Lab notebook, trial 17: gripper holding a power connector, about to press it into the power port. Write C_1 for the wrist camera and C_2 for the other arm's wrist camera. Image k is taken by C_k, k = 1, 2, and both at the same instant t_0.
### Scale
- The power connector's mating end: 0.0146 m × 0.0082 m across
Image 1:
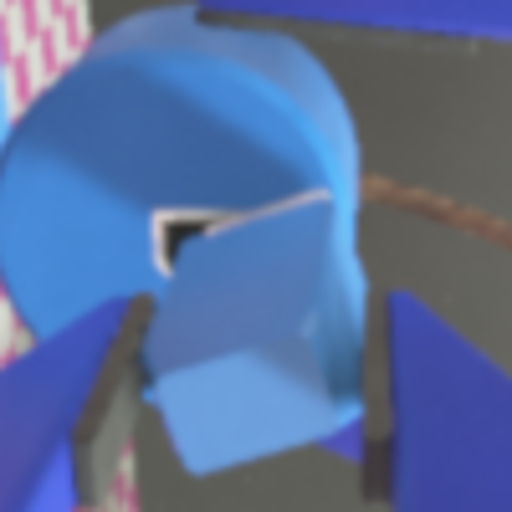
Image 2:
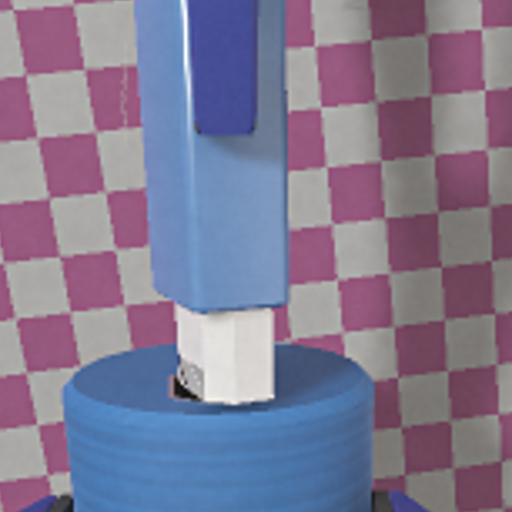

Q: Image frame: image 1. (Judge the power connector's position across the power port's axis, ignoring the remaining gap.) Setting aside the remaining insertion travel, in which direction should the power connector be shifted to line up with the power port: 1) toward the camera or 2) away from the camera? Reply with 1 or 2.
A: 2
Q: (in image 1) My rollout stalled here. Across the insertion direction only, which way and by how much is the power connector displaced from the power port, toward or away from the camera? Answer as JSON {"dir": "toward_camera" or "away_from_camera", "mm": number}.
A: {"dir": "toward_camera", "mm": 3.7}
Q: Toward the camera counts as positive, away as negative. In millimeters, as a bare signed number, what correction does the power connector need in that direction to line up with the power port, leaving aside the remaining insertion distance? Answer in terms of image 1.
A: -3.7
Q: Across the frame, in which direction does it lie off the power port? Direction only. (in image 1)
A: right
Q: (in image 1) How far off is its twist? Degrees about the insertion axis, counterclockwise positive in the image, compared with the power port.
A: +17
